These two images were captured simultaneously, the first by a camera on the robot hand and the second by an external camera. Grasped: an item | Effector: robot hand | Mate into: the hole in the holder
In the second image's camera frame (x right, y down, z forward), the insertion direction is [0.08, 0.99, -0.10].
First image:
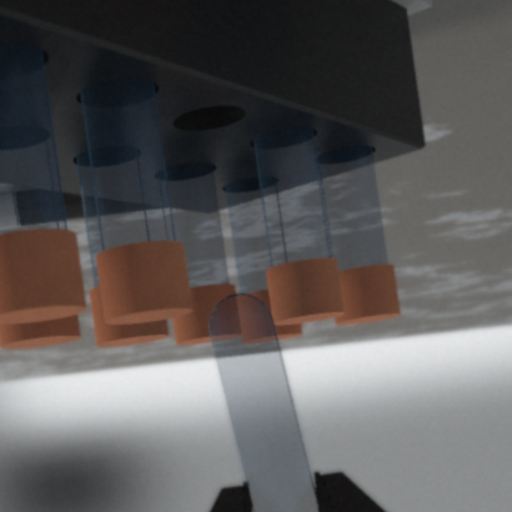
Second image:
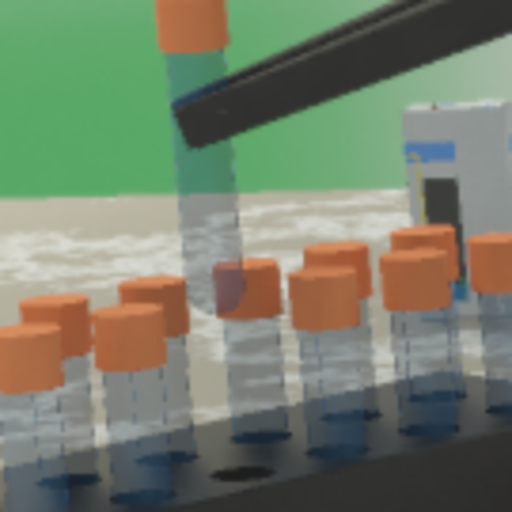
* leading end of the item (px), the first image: (233, 295)
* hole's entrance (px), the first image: (209, 118)
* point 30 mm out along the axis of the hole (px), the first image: (234, 298)
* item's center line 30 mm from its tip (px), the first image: (276, 469)
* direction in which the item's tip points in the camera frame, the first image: [-0.24, -0.97, 0.00]
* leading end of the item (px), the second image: (217, 313)
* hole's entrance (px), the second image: (242, 473)
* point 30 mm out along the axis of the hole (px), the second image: (227, 308)
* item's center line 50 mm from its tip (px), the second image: (194, 45)
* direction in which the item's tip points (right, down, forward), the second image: [0.09, 1.00, 0.01]
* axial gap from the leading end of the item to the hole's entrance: 29 mm
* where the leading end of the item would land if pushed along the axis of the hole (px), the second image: (231, 474)
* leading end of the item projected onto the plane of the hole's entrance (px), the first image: (209, 122)
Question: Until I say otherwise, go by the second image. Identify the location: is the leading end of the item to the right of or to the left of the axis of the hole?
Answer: left
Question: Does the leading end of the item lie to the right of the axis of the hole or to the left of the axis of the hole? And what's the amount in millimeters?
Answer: left, 2 mm
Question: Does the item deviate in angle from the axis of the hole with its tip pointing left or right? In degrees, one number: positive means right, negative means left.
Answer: 0
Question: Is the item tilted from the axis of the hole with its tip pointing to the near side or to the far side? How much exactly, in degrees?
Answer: far side, 6°
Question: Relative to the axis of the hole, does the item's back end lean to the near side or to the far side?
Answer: near side
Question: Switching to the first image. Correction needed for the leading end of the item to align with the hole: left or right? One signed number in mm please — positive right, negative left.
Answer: 0
